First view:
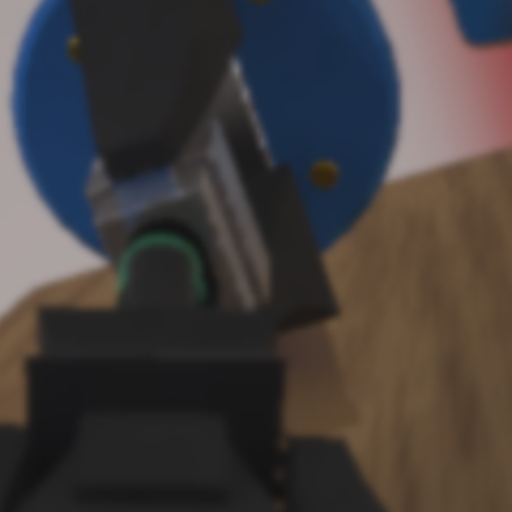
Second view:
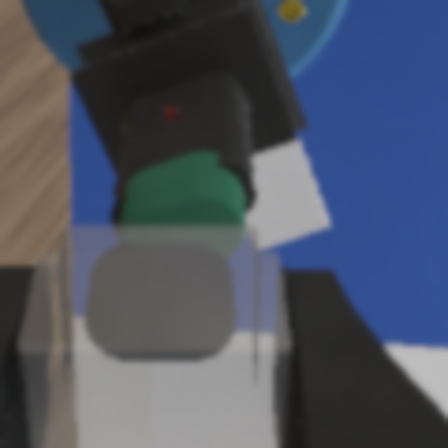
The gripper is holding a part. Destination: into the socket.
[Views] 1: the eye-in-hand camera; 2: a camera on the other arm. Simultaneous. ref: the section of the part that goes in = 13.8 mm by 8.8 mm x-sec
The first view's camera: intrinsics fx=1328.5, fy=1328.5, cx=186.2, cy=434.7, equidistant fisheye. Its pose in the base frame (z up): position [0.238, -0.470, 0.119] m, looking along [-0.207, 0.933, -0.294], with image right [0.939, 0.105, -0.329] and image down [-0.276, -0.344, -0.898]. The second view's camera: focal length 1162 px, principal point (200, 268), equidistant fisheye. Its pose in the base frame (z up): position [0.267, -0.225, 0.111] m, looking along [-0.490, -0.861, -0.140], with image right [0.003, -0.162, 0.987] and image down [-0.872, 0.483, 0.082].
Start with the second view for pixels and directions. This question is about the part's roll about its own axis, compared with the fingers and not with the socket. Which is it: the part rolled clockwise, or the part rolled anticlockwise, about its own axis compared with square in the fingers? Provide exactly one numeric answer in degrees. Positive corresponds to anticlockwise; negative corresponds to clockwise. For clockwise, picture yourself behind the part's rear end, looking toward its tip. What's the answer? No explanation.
0.0

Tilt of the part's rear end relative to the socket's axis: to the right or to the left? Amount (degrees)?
left, 0.1°

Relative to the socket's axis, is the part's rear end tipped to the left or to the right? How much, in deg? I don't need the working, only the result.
left, 0.1°

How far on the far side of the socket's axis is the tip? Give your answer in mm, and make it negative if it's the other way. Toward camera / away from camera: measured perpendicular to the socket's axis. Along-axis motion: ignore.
+0.2

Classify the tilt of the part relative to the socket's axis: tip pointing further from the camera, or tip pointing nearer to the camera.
further

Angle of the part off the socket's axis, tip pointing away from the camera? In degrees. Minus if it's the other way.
+3.3

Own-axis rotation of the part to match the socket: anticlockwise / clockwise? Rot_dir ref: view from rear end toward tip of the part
anticlockwise
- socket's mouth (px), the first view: (173, 274)
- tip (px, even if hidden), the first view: (160, 293)
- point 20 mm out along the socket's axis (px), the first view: (162, 349)
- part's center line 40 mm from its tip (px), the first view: (154, 478)
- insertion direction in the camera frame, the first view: [0.05, -0.49, 0.87]
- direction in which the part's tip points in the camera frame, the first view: [-0.01, -0.47, 0.88]
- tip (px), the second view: (182, 240)
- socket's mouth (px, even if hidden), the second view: (161, 283)
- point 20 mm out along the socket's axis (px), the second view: (165, 194)
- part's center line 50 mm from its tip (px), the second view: (185, 59)
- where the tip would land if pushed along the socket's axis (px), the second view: (181, 285)
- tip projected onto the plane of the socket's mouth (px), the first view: (165, 260)
